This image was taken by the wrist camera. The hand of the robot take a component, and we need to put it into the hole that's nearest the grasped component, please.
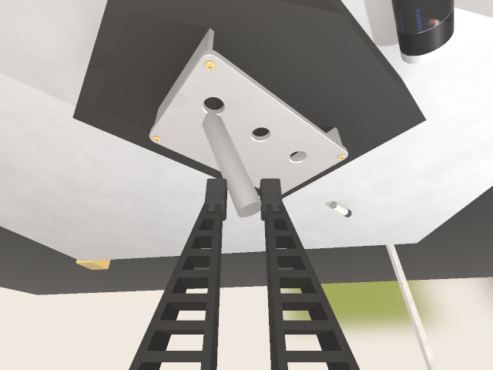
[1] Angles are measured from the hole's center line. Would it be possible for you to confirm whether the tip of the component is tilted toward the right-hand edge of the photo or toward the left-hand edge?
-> It is tilted toward the left-hand edge.

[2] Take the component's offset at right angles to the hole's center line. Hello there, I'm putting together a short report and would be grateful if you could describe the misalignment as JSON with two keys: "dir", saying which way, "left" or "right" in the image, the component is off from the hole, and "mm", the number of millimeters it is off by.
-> {"dir": "left", "mm": 2.4}

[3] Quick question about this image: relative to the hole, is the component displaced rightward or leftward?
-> It's displaced leftward.

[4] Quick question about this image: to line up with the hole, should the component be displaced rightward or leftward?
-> It should be displaced rightward.

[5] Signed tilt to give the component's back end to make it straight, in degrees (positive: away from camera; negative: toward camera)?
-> +4°

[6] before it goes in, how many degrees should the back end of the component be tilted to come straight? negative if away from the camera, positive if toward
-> -4°

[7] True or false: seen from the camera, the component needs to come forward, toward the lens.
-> False
